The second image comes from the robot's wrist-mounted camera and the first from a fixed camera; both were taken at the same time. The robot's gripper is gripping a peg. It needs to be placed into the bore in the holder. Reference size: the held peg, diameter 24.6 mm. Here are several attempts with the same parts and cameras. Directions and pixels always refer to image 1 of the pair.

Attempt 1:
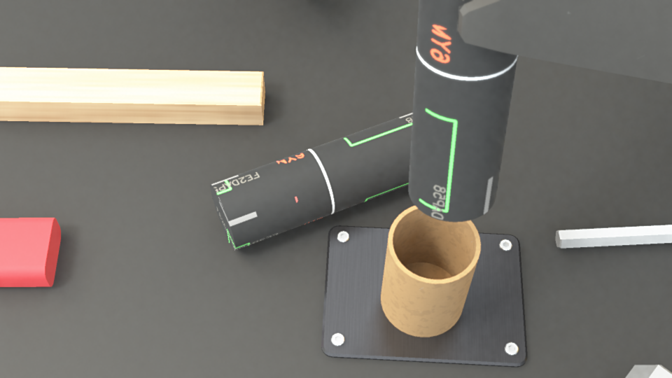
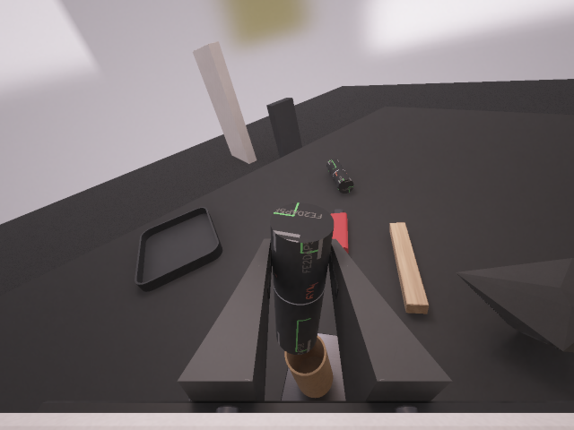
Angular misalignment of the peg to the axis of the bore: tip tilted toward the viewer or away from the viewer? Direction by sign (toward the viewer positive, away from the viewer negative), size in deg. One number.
12
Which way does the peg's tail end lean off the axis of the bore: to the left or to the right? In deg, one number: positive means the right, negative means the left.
-5
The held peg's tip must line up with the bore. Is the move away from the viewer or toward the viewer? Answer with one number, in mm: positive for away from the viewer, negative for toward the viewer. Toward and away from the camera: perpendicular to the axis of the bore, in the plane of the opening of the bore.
-1
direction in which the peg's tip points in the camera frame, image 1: [0.01, 0.71, 0.70]

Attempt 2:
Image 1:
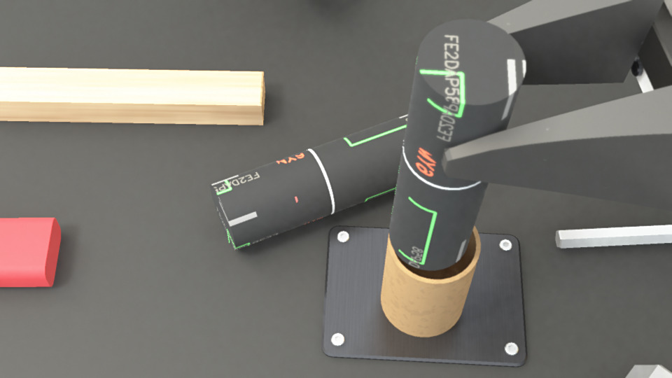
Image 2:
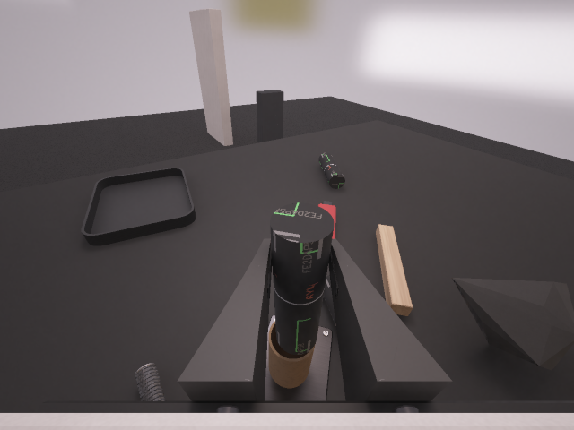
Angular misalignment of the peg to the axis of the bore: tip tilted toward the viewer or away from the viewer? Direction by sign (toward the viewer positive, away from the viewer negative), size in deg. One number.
-2
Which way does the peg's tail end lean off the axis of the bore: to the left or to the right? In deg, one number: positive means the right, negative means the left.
1
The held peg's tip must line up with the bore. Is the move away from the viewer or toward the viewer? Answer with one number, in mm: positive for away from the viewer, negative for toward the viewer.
-2
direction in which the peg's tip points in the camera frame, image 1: [-0.03, 0.50, 0.86]

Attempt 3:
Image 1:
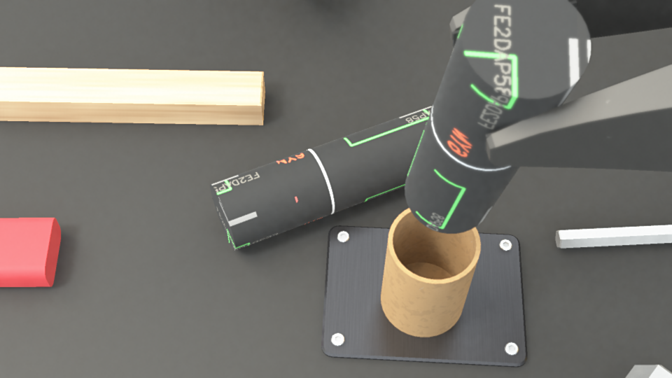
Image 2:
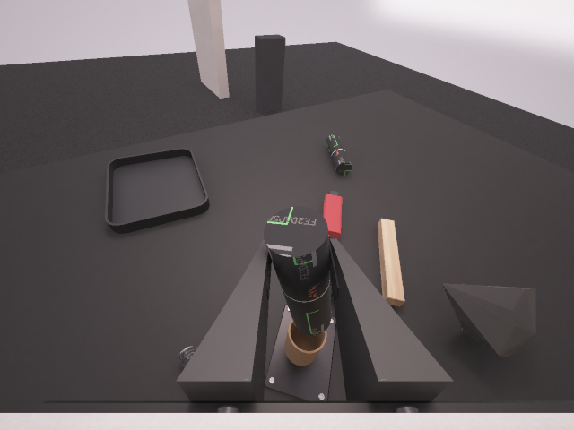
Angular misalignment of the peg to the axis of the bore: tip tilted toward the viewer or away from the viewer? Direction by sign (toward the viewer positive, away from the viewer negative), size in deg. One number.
-12
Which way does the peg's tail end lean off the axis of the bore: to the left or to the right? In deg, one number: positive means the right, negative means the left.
5
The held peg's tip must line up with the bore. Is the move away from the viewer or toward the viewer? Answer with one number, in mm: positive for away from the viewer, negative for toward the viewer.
2
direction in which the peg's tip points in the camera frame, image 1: [-0.05, 0.34, 0.94]

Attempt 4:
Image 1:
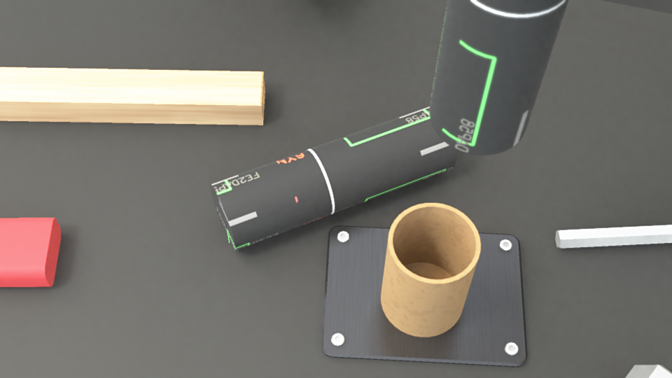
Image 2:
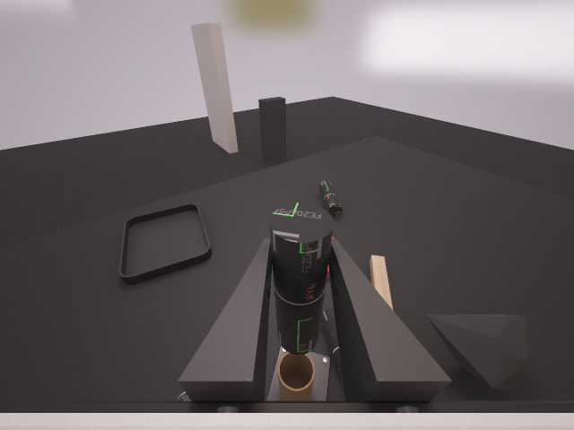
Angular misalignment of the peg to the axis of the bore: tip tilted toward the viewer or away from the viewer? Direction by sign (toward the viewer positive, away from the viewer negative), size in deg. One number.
0
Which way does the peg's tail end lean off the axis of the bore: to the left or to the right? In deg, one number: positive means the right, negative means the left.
0
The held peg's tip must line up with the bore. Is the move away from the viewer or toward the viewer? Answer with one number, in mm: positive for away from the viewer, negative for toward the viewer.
-2
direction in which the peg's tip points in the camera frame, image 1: [-0.02, 0.53, 0.85]

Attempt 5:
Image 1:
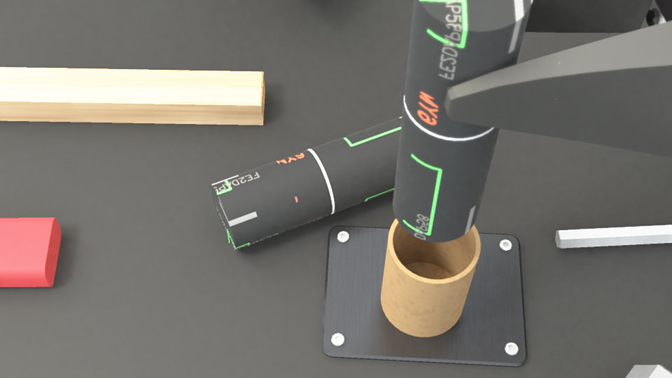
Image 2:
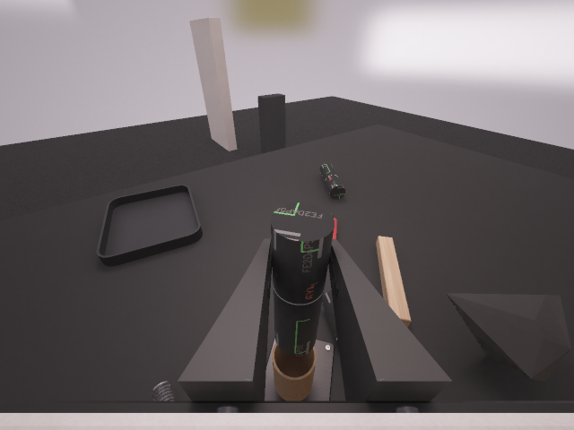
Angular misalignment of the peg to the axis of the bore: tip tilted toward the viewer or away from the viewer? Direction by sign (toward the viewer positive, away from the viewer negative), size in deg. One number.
0
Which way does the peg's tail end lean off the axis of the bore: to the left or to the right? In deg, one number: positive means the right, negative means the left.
-1
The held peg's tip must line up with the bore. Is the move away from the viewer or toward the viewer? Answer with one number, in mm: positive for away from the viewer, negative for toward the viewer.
0
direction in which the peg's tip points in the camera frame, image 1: [0.00, 0.55, 0.84]
